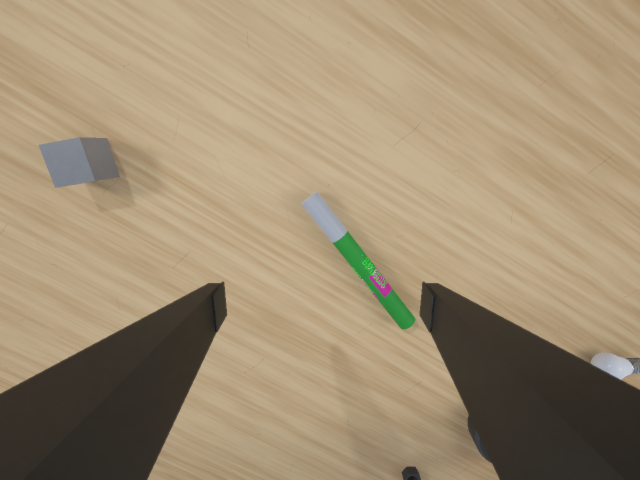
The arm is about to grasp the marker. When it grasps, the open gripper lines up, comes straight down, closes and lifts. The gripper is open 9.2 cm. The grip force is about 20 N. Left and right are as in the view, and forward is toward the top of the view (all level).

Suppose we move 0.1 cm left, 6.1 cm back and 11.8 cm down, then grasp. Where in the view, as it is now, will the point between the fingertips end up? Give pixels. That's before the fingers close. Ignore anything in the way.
[321, 300]

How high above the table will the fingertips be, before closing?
0.7 cm

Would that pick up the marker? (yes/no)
no

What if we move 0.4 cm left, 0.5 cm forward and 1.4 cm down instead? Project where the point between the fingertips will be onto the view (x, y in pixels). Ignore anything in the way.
[314, 277]

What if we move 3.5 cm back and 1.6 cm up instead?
[322, 383]

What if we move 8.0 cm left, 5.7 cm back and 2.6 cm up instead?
[144, 441]

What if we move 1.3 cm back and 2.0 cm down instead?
[323, 304]
